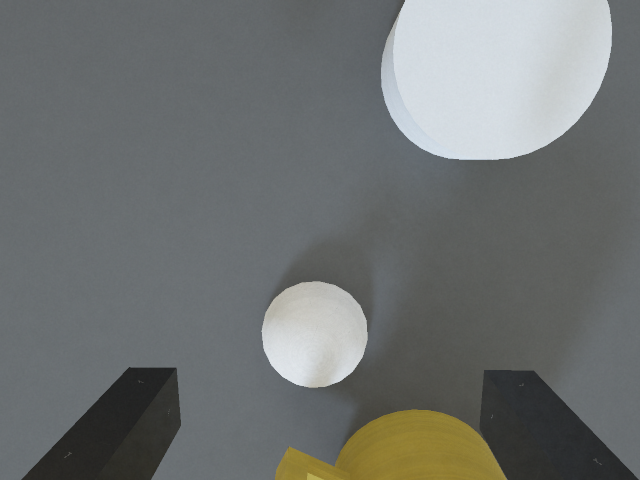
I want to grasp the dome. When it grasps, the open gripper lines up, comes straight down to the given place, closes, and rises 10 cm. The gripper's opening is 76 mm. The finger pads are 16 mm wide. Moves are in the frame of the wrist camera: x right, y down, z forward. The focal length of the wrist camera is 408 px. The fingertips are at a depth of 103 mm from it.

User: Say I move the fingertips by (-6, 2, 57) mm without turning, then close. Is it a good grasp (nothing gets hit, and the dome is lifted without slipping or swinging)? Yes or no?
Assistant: No

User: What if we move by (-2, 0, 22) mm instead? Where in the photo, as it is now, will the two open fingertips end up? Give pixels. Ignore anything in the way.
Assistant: (196, 368) and (444, 370)

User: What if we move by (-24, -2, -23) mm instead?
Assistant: (18, 429) and (404, 434)

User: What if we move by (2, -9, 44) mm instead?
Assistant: (227, 325) and (439, 326)

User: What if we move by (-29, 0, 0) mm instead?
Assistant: (64, 395) and (363, 398)

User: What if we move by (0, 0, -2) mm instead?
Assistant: (177, 398) and (483, 401)

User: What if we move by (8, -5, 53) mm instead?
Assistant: (248, 329) and (447, 330)

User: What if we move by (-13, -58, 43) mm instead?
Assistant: (185, 187) and (397, 187)
